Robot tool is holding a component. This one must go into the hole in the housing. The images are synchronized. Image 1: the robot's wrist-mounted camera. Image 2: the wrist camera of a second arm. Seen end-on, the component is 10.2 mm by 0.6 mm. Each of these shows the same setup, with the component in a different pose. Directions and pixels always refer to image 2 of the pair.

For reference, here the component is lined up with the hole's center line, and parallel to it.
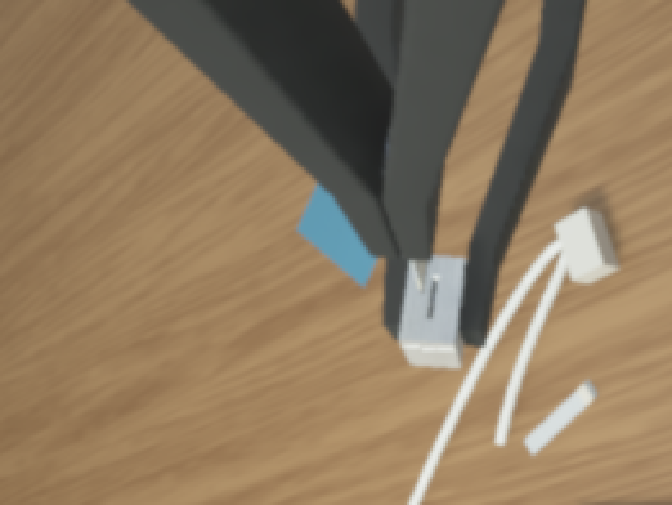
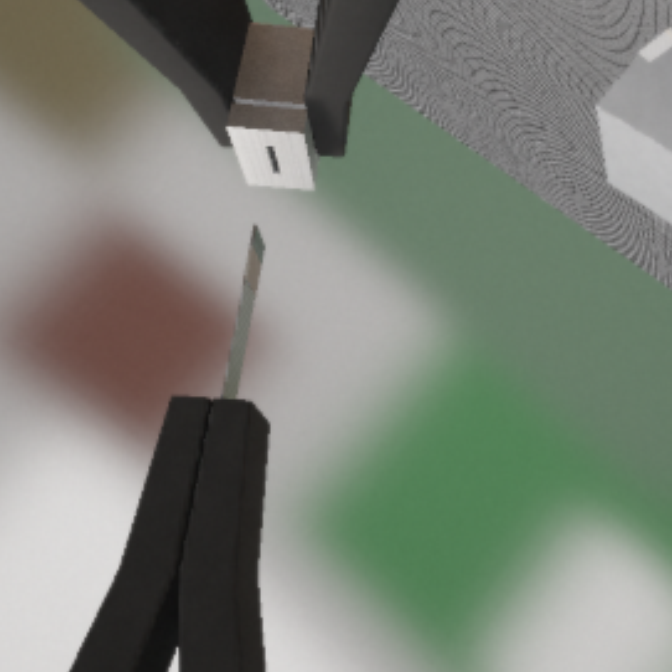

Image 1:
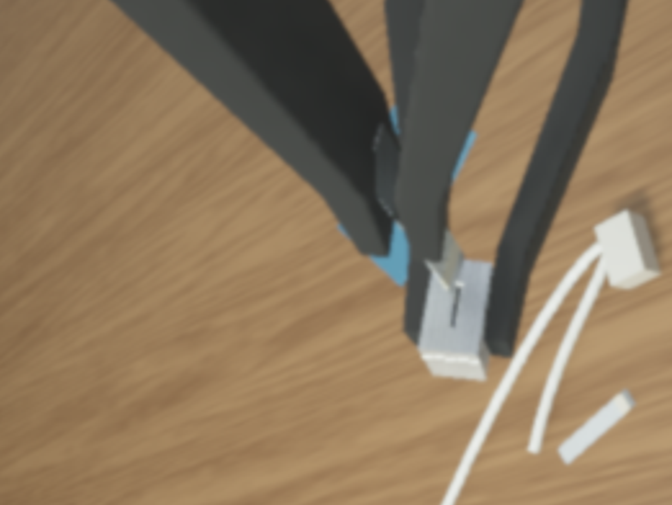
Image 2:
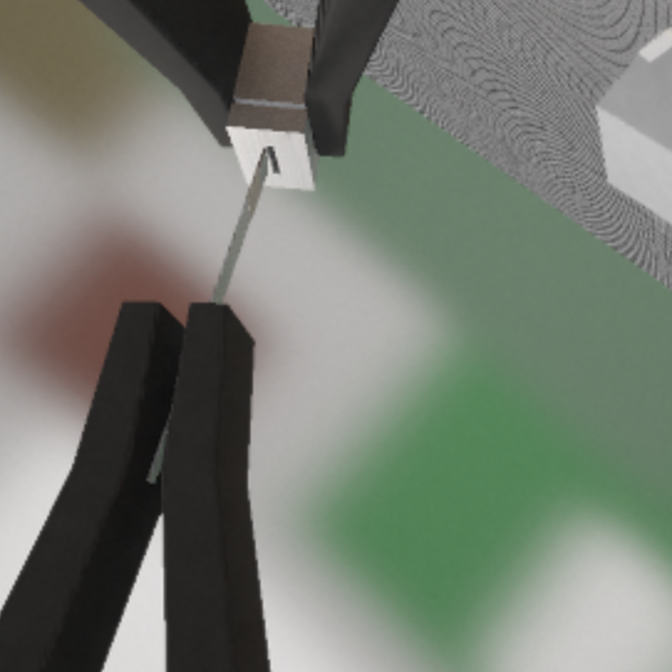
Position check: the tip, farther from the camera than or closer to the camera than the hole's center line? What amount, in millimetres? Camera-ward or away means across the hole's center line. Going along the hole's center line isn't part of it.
closer, 6 mm
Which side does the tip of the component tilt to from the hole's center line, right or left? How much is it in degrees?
right, 7°
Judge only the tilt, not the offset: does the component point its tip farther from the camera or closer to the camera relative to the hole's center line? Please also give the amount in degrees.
closer, 3°
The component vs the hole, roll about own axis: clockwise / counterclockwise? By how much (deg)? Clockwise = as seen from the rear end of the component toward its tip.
clockwise, 7°

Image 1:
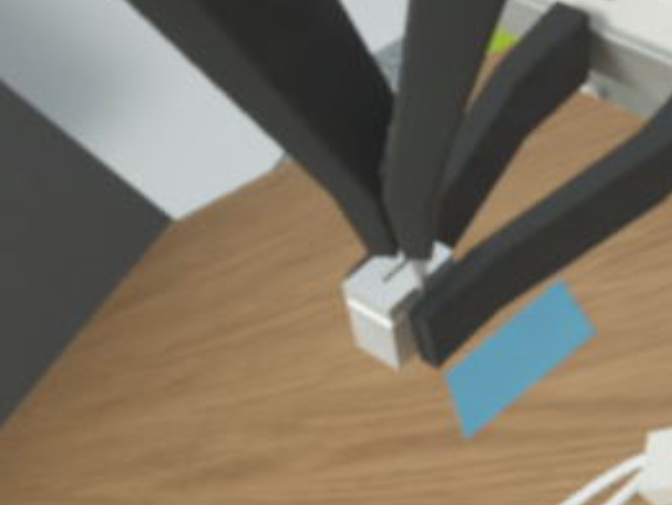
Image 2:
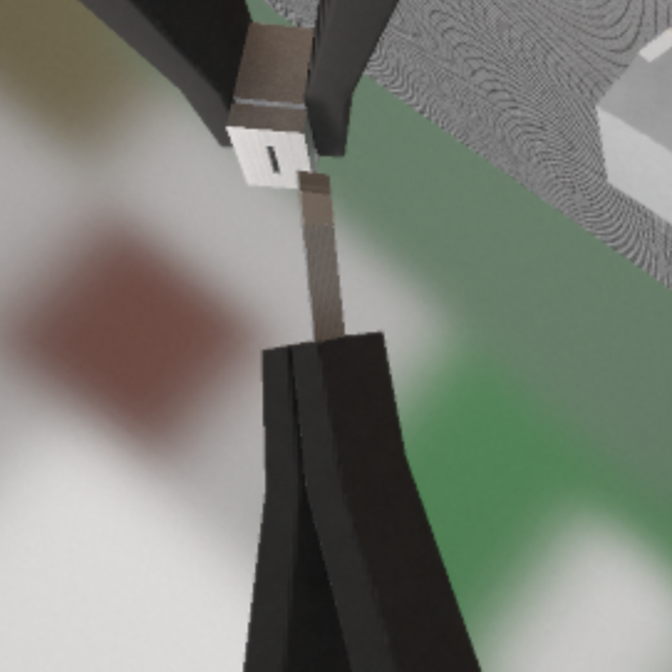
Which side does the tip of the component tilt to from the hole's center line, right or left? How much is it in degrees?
left, 15°
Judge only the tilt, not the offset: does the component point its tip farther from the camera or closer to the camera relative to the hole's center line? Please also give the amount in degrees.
closer, 15°
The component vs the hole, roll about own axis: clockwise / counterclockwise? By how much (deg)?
counterclockwise, 29°

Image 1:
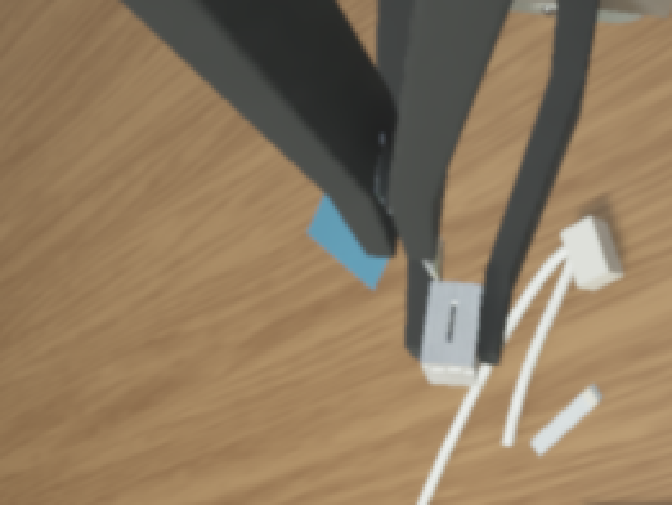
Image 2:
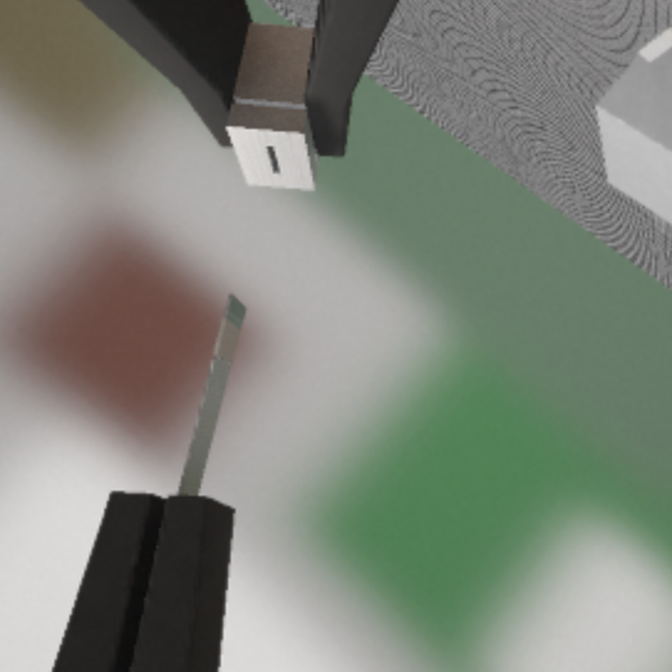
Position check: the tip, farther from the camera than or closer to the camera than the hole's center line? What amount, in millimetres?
closer, 5 mm
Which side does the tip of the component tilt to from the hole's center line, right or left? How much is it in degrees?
right, 3°
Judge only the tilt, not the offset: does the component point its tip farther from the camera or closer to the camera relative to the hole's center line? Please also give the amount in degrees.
closer, 6°
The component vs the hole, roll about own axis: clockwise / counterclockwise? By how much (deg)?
counterclockwise, 2°

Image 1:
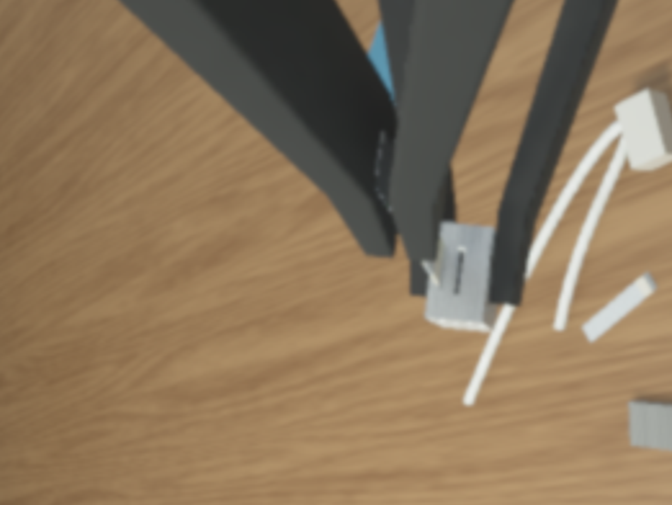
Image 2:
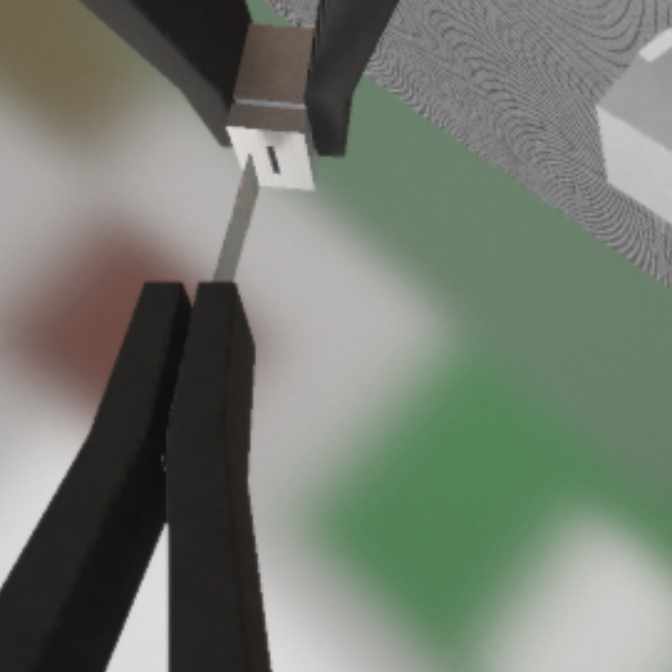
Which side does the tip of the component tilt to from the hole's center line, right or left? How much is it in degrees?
right, 3°
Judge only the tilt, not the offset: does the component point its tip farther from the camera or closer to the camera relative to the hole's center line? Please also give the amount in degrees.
farther, 9°
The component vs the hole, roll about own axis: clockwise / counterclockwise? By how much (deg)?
counterclockwise, 2°
